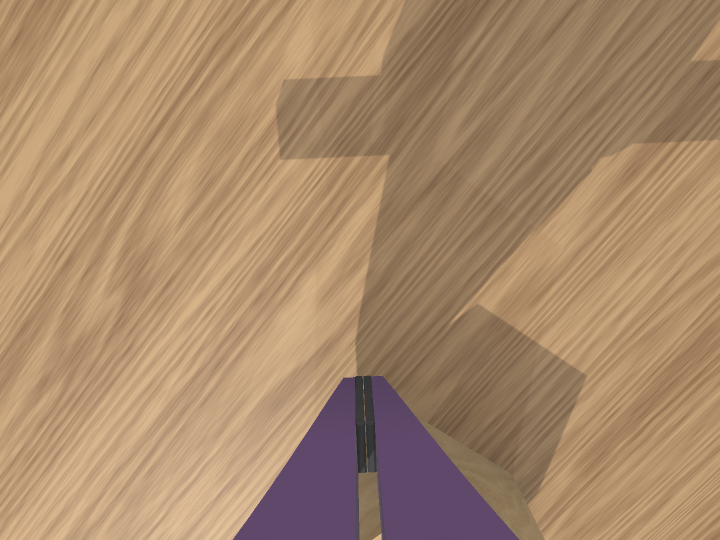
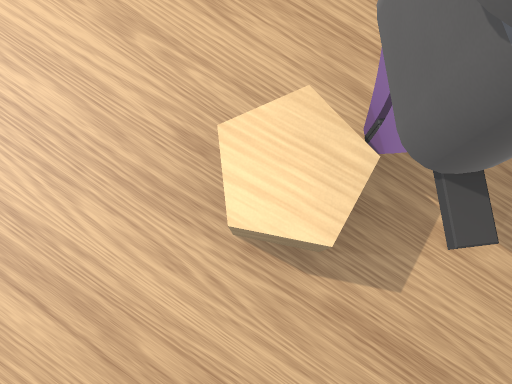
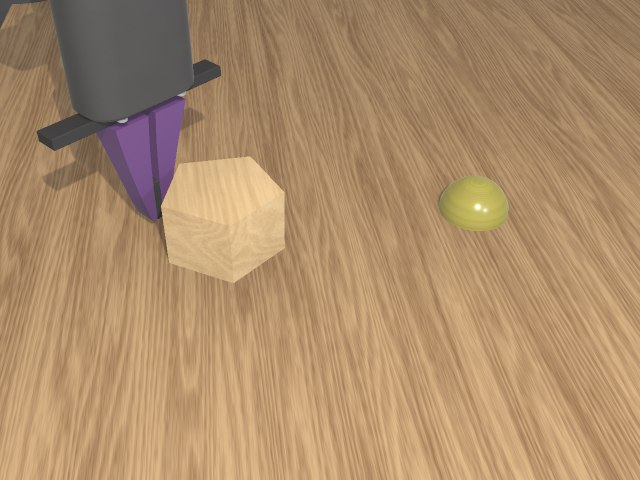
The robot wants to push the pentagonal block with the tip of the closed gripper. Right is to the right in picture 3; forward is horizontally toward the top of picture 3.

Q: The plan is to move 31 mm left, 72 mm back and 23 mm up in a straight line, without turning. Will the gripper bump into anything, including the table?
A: No
